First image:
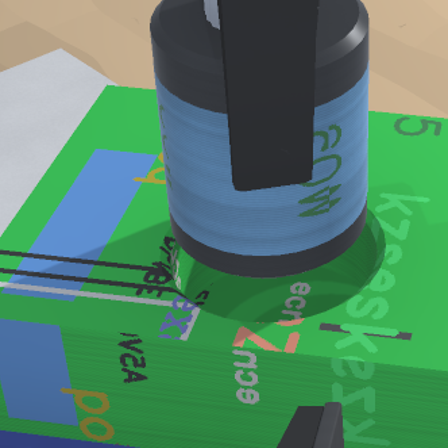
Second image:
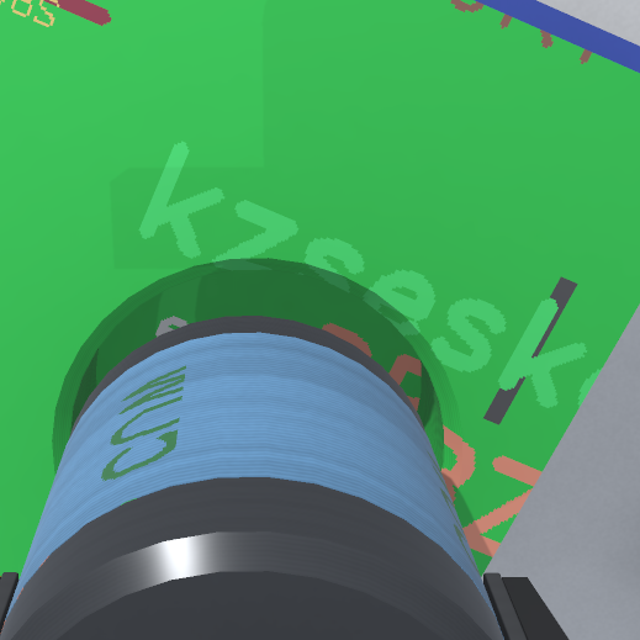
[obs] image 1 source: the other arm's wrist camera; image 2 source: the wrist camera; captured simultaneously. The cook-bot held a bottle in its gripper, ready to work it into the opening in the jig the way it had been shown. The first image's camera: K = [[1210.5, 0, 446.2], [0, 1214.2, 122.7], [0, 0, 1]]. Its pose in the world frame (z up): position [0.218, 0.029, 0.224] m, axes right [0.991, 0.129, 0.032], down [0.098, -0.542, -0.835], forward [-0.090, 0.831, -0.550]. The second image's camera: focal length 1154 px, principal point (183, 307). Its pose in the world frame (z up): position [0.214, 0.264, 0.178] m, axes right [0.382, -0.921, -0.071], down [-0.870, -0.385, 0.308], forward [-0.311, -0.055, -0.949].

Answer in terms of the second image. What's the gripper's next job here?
It's lined up and straight, so guide it straight in.
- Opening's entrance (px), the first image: (274, 245)
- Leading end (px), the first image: (269, 219)
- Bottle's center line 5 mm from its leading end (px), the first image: (269, 201)
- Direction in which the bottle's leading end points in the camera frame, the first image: [-0.05, 0.82, 0.57]
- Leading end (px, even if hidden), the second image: (247, 485)
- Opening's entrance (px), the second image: (254, 455)
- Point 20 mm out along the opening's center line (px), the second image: (252, 534)
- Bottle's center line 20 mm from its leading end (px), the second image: (248, 571)
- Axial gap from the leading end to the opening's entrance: 7.2 mm
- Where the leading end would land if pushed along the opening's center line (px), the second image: (248, 458)
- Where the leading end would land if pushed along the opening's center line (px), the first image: (271, 243)
